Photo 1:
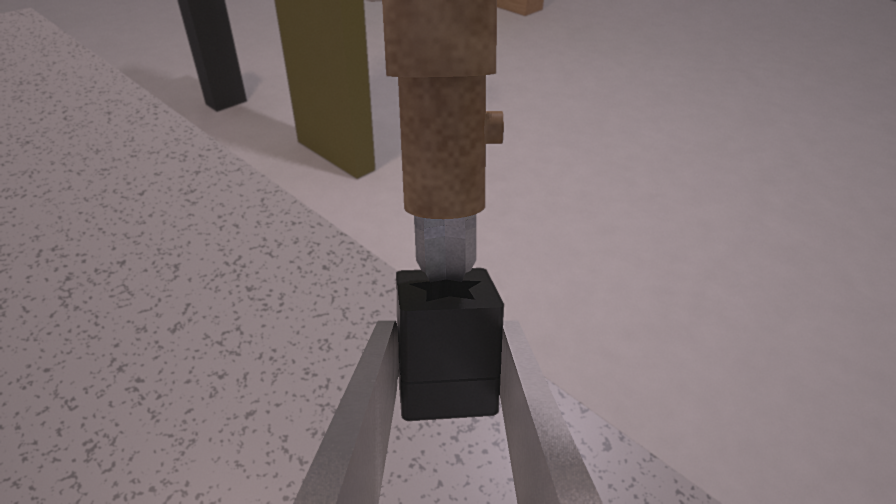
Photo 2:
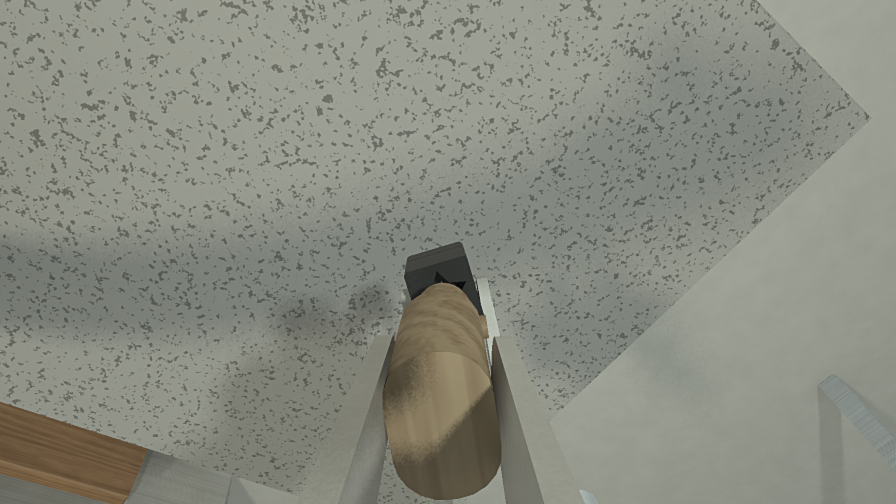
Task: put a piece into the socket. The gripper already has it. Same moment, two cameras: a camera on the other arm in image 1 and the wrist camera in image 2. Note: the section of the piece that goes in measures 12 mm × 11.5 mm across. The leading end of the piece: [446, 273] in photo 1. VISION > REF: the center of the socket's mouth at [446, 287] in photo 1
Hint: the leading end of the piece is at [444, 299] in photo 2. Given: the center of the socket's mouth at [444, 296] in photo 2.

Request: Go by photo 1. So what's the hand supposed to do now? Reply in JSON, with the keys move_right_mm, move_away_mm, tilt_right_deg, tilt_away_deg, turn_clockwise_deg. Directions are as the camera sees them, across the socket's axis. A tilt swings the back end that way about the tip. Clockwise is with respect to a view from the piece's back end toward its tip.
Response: {"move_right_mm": 0.1, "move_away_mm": 0.3, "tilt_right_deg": 2, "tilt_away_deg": 0, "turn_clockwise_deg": -8}
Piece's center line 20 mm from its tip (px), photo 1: [444, 173]
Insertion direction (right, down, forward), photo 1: [-0.01, 0.94, 0.34]
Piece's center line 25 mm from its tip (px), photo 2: [443, 328]
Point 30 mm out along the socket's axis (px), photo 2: [447, 329]
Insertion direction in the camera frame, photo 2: [-0.03, -0.20, 0.98]
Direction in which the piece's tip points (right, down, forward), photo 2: [0.00, -0.20, 0.98]
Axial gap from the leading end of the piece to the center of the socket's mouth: 3 mm
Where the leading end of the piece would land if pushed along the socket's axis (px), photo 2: [444, 296]
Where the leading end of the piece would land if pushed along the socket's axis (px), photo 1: [446, 287]
